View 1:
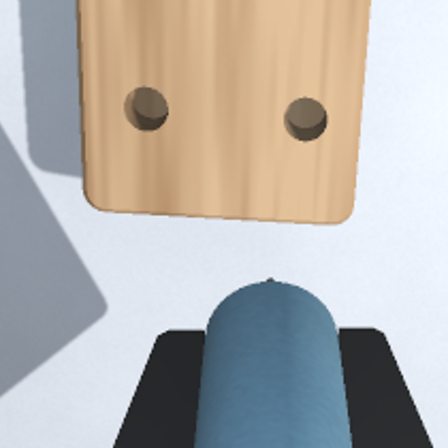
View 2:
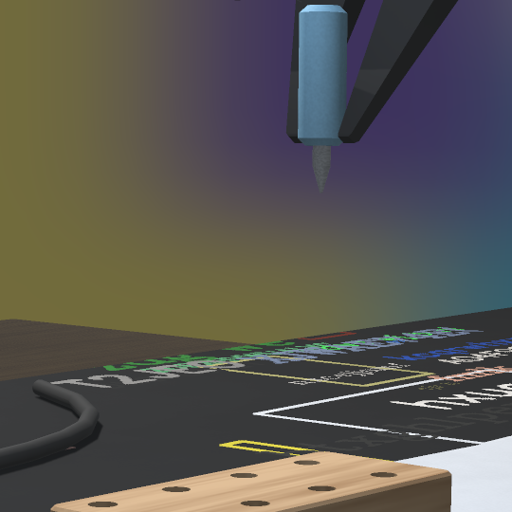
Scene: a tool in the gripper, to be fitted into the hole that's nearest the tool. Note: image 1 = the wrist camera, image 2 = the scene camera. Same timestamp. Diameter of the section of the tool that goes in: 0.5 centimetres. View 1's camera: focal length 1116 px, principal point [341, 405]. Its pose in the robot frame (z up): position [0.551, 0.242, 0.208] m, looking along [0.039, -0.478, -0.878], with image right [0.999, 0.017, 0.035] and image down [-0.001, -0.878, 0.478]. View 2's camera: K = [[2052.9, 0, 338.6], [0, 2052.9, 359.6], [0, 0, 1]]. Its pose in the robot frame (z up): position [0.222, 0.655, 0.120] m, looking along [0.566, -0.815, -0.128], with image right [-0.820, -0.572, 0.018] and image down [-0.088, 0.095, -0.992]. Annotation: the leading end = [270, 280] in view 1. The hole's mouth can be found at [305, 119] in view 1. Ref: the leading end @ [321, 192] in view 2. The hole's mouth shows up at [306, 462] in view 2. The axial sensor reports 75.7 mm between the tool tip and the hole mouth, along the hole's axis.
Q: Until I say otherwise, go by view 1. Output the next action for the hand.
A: Move the tool 4.3 mm right and 1.5 mm down in the image. Then push it straight in.
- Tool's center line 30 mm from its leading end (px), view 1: [272, 421]
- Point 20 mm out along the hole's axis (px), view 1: [306, 152]
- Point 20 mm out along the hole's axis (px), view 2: [308, 392]
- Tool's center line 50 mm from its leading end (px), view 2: [323, 8]
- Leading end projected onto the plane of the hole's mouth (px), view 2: [316, 465]
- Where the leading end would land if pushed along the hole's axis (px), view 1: [279, 111]
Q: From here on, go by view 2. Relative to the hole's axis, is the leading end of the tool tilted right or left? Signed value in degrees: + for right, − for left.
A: 0
